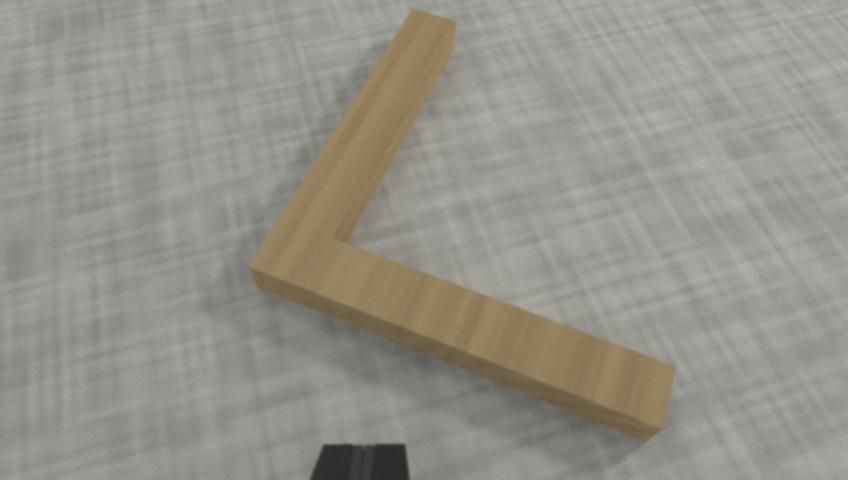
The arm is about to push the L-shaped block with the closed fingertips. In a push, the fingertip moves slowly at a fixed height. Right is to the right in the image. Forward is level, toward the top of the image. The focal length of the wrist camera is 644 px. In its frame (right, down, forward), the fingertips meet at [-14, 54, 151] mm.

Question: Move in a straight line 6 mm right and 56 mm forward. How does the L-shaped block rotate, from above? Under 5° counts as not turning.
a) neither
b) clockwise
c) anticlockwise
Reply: a

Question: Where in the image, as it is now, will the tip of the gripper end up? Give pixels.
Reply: [397, 262]
